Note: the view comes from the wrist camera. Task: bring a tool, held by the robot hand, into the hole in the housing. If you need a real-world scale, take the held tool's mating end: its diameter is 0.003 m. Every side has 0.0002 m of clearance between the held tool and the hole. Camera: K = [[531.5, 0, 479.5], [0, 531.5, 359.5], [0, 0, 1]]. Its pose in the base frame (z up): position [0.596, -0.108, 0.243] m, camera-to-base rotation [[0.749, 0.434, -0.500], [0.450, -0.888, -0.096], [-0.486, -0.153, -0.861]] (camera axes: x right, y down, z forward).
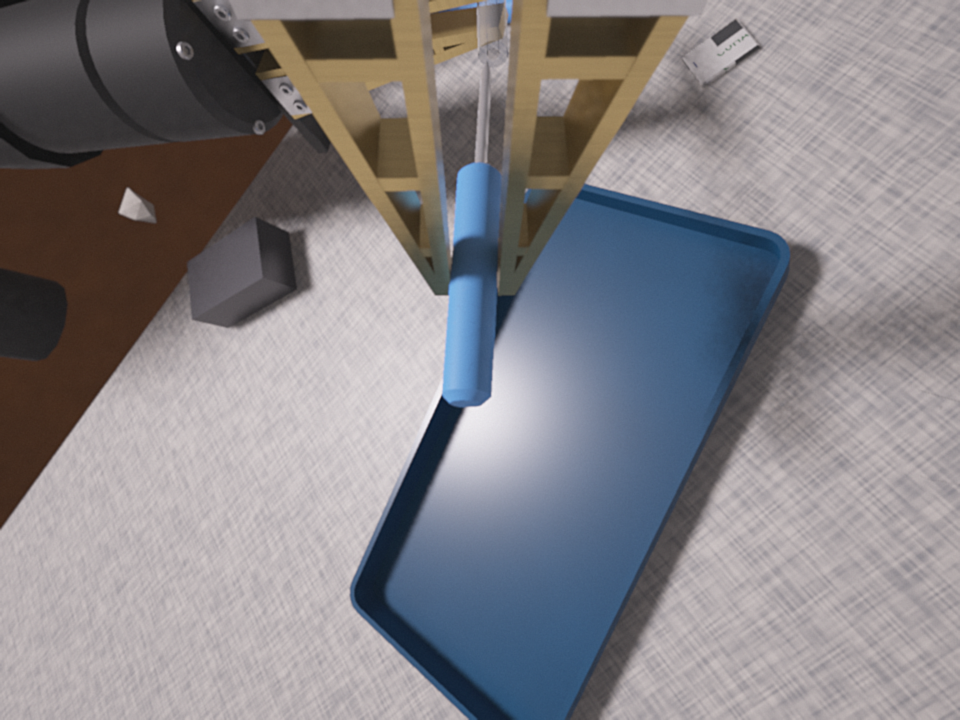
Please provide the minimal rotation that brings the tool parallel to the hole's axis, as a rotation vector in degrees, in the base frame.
[-2, 0, 5]
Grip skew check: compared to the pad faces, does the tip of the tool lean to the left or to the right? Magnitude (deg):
4 degrees right
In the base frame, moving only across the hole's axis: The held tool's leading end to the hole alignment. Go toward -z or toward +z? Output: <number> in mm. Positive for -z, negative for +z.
2
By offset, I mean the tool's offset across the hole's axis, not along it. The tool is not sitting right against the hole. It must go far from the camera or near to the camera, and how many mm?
Far from the camera, by 1 mm.
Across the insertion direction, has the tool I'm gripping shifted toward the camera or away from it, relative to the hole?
It has shifted toward the camera.
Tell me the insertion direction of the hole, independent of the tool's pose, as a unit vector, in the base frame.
[-0.60, 0.79, -0.16]
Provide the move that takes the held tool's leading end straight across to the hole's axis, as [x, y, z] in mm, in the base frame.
[1.1, 0.5, -1.7]
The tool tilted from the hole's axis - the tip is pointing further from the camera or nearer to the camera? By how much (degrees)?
4 degrees nearer
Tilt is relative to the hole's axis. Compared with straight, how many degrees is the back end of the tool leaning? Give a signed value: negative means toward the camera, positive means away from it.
+4°
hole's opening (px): (493, 54)
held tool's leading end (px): (486, 61)
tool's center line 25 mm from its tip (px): (482, 136)
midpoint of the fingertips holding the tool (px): (474, 278)
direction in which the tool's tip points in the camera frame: [0.05, -0.95, 0.30]
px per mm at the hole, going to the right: 3.6
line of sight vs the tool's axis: 43 degrees
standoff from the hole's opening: 4 mm
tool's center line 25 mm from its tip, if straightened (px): (488, 132)
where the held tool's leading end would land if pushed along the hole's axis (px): (486, 51)
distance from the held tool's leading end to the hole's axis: 2 mm
